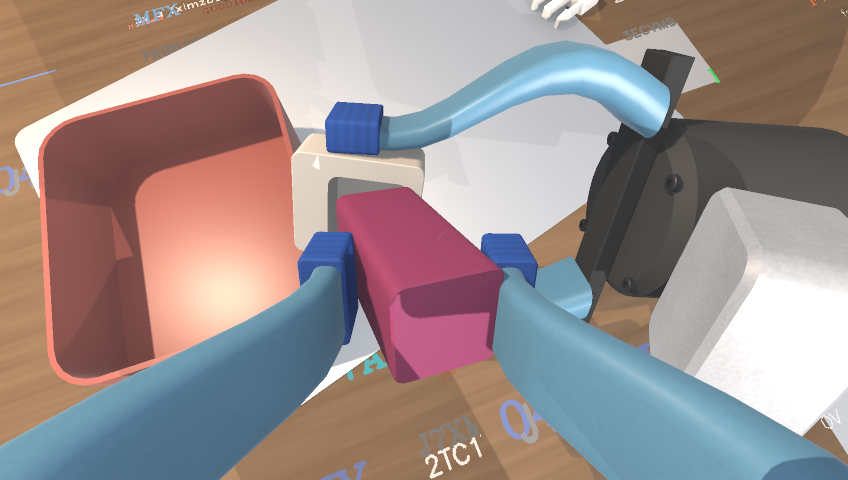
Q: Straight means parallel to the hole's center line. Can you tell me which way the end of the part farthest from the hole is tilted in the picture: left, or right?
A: Right
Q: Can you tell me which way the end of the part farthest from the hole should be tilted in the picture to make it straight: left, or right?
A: Left
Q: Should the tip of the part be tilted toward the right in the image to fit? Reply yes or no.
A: yes
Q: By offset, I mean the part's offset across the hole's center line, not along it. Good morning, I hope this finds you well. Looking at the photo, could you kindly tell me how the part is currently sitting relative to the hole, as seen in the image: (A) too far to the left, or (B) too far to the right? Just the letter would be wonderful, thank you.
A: B
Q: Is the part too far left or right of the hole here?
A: right
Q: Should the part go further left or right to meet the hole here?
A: left
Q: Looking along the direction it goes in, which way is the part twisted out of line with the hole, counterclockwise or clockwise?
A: It's twisted 7° counterclockwise out of line.
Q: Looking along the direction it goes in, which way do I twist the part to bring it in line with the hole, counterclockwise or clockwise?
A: Twist it 7° clockwise.
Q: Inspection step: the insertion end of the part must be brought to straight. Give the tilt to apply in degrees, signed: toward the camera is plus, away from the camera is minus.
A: 11°
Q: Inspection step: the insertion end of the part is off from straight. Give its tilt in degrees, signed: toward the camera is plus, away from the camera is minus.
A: -11°
